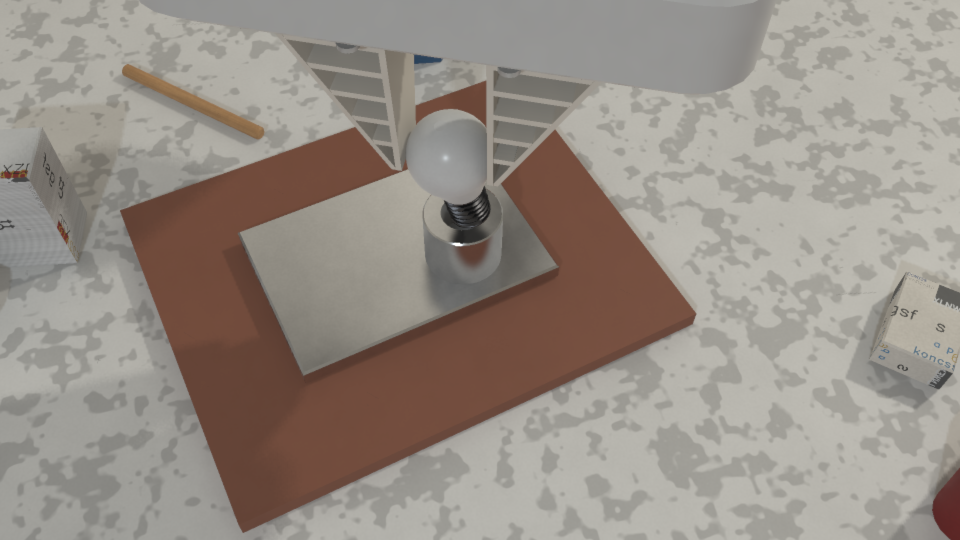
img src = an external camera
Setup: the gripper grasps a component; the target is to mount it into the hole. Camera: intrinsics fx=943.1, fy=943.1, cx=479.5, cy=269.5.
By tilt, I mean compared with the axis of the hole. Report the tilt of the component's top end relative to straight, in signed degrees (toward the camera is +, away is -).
+4°
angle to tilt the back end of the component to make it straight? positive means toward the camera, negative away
-4°
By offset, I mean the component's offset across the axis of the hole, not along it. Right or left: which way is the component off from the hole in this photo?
It's off to the right.
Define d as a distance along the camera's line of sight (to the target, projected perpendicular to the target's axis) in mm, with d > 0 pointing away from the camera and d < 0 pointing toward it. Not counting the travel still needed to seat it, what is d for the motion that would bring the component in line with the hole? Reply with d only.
5
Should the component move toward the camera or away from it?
away
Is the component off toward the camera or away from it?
toward
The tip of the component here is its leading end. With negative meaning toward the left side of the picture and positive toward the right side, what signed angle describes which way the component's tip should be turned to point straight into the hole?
-12°
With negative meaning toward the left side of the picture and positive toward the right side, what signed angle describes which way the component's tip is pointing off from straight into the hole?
+12°
